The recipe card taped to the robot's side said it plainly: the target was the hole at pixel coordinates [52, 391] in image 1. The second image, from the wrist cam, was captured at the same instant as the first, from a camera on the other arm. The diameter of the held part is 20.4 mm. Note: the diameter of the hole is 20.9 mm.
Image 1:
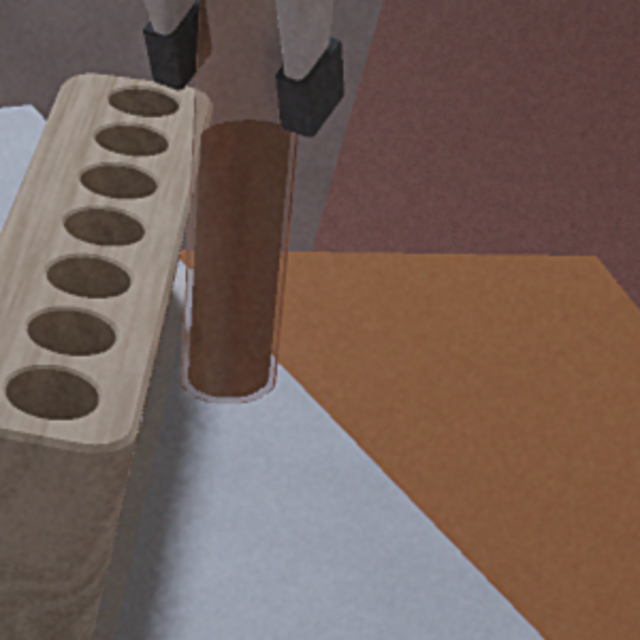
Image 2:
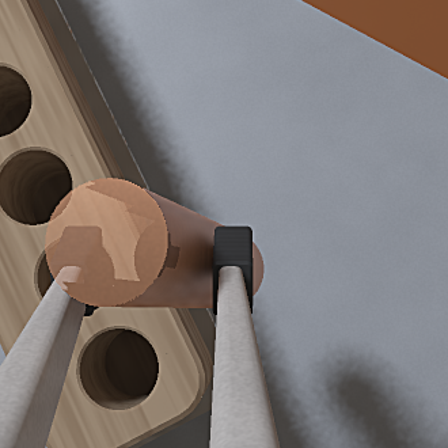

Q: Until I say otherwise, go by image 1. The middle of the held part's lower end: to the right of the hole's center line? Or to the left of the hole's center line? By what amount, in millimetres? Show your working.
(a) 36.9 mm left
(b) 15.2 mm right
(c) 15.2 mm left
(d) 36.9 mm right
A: Leading end at (227, 384), hole at (52, 391)
Gap along the axis ≈ 3.2 mm
Pushed straight in, it lands at (224, 397)
Its miss has a component of 169.2 px right
Scale that way ≈ 4.58 px/mm
Offset = 169.2 / 4.58 = 36.9 mm
Answer: d
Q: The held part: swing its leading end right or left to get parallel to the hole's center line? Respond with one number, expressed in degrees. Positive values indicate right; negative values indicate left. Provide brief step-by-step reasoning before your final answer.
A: Leading end at (227, 384)
50 mm back along its center line: (243, 160)
If it were straight, that would be at (283, 170)
The difference has a component of 40.8 px left
At about 5.15 px/mm, that's 40.8 / 5.15 = 7.9 mm
Its back end leans asin(7.9 / 50) = 9° that way, so its leading end points right
Answer: -9
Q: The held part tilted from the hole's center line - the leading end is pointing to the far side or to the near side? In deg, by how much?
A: 4 degrees to the near side
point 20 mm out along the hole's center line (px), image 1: (66, 312)
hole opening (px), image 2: (118, 369)
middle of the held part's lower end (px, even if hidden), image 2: (226, 269)
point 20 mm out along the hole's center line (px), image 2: (107, 373)
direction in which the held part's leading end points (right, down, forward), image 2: [0.17, 0.19, 0.97]
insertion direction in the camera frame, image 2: [0.00, 0.20, 0.98]
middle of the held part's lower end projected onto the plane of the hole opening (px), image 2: (226, 270)
